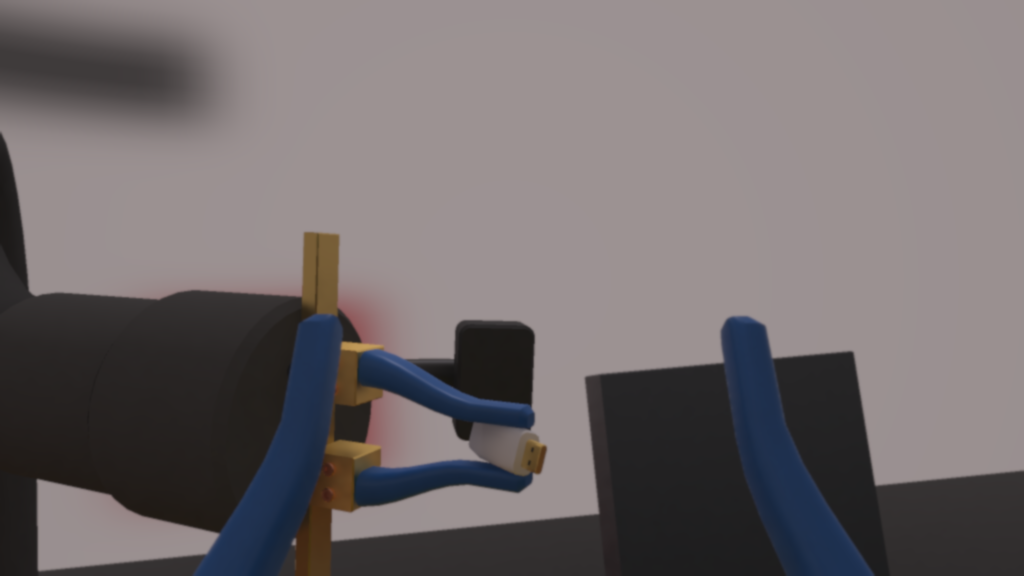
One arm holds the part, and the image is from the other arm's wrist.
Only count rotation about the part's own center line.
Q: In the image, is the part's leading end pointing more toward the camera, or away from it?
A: Toward
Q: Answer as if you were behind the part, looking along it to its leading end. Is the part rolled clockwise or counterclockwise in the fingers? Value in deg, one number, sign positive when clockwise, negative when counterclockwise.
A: -15
